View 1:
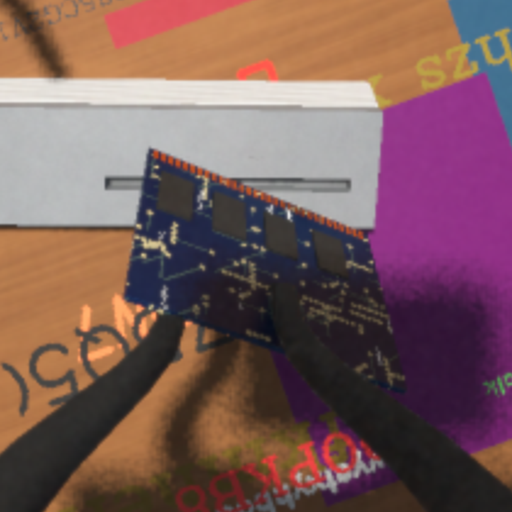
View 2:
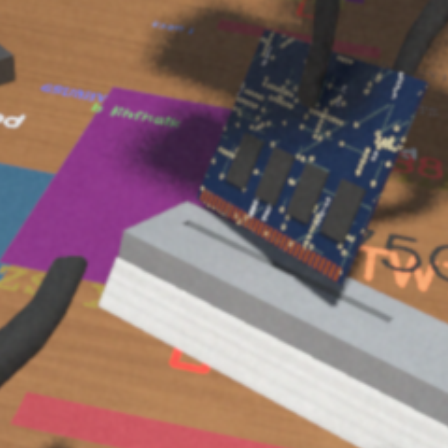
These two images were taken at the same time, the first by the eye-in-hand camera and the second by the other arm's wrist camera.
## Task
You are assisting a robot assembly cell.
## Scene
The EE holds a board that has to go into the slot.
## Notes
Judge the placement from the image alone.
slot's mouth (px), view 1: (228,184)
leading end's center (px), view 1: (261,194)
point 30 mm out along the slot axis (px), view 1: (230,219)
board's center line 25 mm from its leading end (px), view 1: (265,253)
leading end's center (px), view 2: (263,238)
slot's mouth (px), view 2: (283,268)
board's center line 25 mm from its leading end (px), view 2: (296,156)
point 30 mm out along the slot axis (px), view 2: (311,172)
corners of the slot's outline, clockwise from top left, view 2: (182,223), (188,219), (393,317), (388,322)
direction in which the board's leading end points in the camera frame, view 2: [-0.38, 0.92, 0.09]
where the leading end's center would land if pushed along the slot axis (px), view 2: (258,254)
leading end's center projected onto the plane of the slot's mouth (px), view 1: (260,188)
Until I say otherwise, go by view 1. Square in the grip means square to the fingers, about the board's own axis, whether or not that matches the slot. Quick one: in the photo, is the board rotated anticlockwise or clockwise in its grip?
It's rotated clockwise in its grip.
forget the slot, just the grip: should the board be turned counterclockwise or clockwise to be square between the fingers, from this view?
counterclockwise
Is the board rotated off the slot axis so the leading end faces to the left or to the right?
right
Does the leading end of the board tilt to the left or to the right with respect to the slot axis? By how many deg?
3.0 degrees right
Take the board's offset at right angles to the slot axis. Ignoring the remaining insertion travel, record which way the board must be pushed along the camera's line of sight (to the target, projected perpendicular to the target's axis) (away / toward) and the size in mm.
Toward, 2.3 mm
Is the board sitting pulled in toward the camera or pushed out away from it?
Pushed out away from the camera, 2.3 mm.
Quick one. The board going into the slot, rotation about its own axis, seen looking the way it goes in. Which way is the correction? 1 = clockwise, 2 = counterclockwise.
2
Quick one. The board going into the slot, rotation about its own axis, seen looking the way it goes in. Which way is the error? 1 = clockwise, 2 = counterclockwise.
1
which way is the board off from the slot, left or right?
right
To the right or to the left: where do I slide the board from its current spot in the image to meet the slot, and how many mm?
To the left, 8.5 mm
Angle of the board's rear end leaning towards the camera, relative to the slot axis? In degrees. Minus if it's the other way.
-17.7
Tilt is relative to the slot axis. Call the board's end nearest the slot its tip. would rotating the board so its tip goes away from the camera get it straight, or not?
yes
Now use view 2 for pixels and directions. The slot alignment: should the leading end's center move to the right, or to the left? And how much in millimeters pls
7.8 mm right
